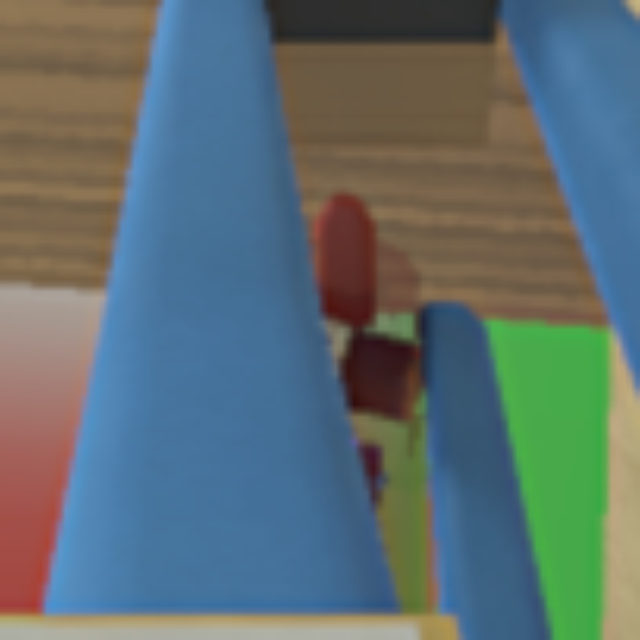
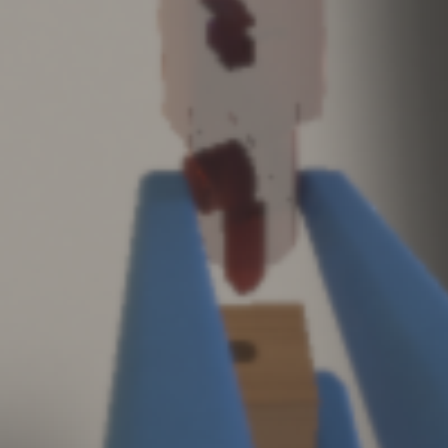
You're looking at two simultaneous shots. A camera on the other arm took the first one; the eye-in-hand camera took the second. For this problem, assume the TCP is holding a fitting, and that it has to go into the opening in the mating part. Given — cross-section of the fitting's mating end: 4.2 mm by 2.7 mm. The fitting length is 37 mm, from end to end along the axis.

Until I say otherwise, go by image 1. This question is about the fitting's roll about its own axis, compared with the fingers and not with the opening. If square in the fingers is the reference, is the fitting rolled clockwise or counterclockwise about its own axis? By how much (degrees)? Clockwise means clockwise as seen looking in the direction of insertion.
Can't tell exactly from this view: somewhere between 1 degree counterclockwise and 34 degrees counterclockwise. I'd look again from closer, or from another side.
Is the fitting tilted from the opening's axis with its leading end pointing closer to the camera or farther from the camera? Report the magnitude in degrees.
0 degrees
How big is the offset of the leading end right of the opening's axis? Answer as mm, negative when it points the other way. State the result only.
-0.4
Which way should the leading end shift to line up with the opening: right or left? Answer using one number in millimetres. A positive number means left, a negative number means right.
-0.4
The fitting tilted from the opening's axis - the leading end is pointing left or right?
left
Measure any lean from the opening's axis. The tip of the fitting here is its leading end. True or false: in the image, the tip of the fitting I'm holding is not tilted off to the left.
False
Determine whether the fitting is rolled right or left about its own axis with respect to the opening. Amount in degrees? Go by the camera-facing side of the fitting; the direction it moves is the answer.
Can't tell exactly from this view: somewhere between 46 degrees left and 13 degrees left. I'd look again from closer, or from another side.
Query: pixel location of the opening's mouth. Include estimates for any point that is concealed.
[359, 80]
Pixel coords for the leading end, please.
[346, 199]
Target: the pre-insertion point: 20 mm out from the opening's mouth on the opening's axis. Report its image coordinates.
[345, 314]
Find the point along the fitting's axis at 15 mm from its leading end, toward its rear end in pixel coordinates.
[347, 369]
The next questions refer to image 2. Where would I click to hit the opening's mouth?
[235, 351]
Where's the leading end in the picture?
[245, 289]
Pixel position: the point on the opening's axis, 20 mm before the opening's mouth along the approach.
[243, 194]
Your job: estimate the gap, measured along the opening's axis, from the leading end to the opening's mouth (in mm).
9.1 mm
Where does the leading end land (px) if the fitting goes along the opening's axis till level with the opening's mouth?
[242, 358]
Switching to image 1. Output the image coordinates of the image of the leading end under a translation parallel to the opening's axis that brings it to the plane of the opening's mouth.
[352, 89]
